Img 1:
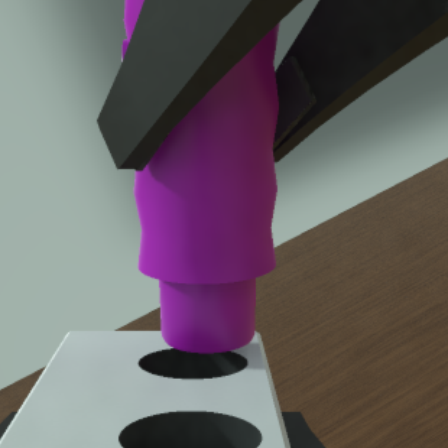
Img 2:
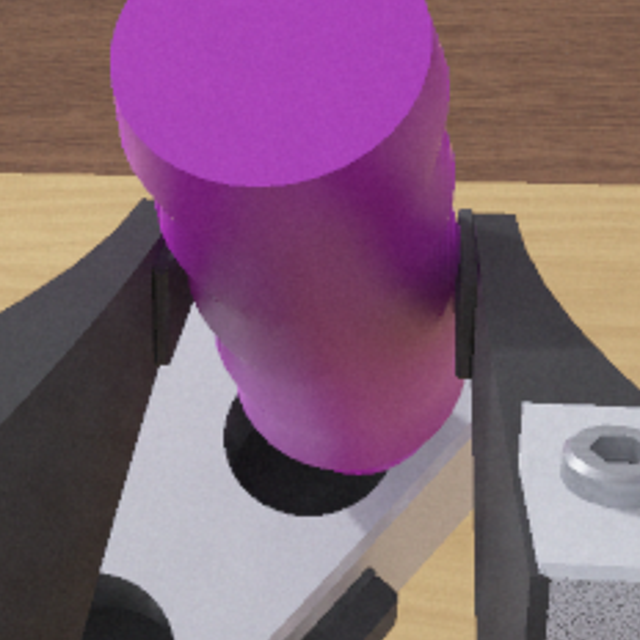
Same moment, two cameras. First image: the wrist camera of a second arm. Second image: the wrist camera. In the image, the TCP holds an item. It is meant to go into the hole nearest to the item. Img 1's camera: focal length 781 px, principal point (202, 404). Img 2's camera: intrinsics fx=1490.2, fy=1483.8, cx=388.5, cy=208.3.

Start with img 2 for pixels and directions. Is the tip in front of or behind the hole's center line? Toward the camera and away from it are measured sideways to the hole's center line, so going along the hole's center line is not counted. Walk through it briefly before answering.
Img 2: tip at (362, 402), hole at (310, 433)
Img 1: tip at (208, 336), hole at (193, 362)
Let g be the gap along the axis, d the offset away from img 2's camera, and s the offset to the right in img 2
s ≈ 7.0 mm
In img 2 it looks 3.2 mm out along the axis: 0.38 g + 0.92 d - 0.04 s = 3.2
In img 1 it looks 5.4 mm out along the axis: 0.96 g + 0.2 d + 0.21 s = 5.4
Solving: g = 3.6 mm, d = 2.3 mm
So: Behind
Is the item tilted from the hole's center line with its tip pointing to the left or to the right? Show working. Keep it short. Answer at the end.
Tip at (362, 402)
50 mm back along its center line: (318, 230)
If it were straight, that would be at (357, 205)
The difference has a component of 41.0 px to the left
At about 9.97 px/mm, that's 41.0 / 9.97 = 4.1 mm
Its back end leans asin(4.1 / 50) = 5° that way, so its tip points to the right
So: Right
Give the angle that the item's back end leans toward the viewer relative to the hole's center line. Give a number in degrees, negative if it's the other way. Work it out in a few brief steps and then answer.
If it were straight, the item would be seen about 23° from end-on
It's seen about 21° from end-on
Its back end leans 23 - 21 = 2° toward the viewer, so its tip points away from the viewer
So: +2
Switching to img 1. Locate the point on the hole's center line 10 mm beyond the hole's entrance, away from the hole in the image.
(193, 314)
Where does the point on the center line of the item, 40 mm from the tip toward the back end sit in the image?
(204, 140)
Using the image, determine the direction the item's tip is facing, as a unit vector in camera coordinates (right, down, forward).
[0.02, 0.90, 0.43]
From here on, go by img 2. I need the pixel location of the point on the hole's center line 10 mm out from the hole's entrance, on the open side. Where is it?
(307, 402)
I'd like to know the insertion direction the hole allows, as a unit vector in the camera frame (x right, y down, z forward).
[-0.01, 0.51, 0.86]
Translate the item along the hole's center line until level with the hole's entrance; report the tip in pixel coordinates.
(362, 413)
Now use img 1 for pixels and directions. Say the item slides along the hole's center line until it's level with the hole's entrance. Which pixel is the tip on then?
(208, 353)
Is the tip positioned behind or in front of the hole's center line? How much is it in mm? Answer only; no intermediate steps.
Behind, 6.6 mm
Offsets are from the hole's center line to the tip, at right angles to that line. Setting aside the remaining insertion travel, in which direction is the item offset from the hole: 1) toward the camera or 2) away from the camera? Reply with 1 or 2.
2
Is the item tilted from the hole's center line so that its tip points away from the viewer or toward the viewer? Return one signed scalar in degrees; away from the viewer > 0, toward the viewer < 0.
+5
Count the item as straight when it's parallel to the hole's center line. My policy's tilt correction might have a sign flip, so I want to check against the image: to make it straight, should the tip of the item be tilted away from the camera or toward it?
The tip should be tilted toward the camera.
